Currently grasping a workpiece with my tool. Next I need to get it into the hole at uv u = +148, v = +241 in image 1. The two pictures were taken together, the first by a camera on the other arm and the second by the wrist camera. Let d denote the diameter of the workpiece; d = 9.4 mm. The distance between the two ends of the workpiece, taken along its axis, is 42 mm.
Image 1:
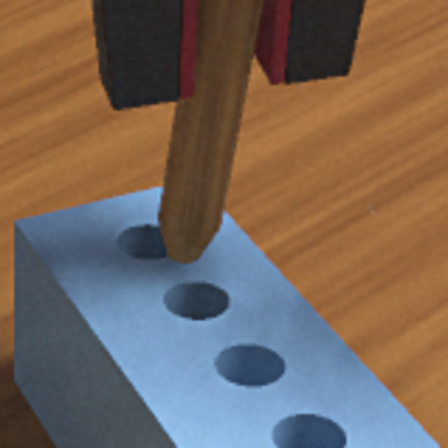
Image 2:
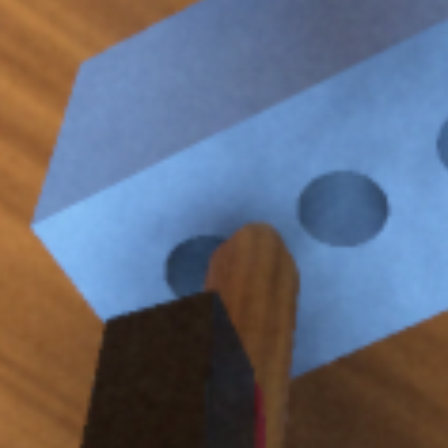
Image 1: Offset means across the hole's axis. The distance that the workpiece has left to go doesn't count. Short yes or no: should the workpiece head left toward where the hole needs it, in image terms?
Yes
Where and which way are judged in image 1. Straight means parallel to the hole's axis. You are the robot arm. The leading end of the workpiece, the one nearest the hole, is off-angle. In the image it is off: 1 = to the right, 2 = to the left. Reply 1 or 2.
2
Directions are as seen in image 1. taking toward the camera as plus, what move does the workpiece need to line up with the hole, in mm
-5.9 mm
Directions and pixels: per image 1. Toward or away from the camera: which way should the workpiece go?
Away from the camera
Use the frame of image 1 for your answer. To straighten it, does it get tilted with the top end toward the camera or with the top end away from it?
Top toward
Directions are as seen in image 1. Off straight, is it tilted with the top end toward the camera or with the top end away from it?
Top away
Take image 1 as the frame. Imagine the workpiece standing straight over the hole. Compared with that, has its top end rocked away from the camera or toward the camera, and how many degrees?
Away from the camera, 5 degrees.
